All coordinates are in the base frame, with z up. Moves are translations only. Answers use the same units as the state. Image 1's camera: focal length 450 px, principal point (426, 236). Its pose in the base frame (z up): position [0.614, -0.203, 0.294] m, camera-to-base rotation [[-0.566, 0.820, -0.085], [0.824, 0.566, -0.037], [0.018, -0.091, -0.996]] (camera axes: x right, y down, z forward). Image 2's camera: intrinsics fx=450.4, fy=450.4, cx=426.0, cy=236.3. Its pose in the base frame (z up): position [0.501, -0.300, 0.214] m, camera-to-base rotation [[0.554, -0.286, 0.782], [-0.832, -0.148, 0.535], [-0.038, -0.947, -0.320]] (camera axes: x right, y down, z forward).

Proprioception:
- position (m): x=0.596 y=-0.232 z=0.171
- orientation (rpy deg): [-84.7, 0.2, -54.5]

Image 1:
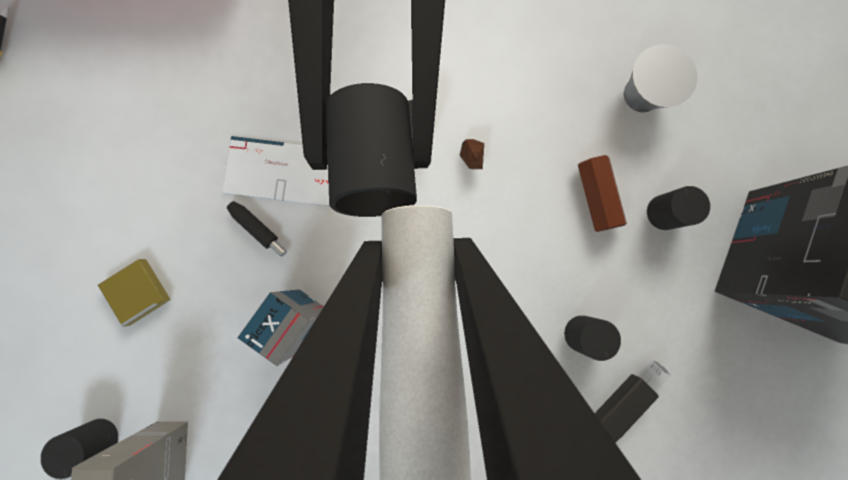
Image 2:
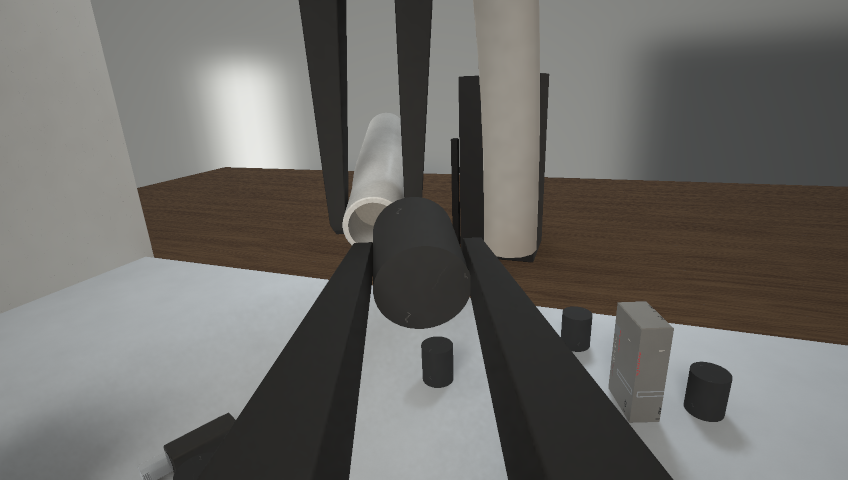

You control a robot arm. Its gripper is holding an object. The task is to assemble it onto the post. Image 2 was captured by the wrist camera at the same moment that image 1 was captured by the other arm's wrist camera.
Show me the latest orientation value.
[-84.7, 0.2, -54.5]

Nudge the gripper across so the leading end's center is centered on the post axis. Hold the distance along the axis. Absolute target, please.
x=0.589 y=-0.223 z=0.172
